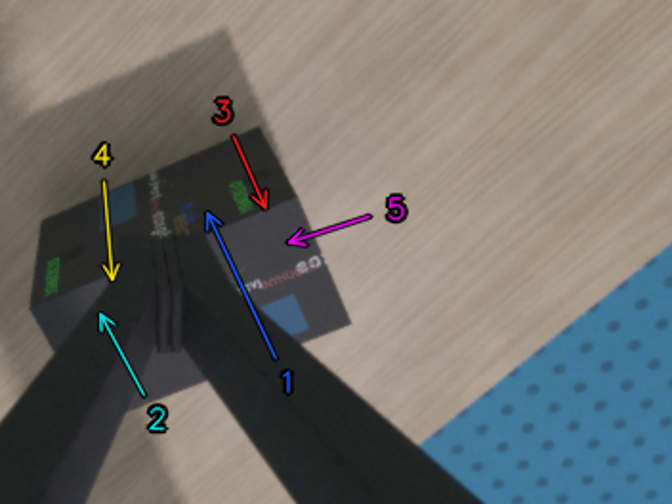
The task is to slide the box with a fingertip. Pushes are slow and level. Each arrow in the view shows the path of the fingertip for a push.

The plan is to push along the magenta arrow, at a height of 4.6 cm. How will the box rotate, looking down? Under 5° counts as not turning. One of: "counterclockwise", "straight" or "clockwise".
straight
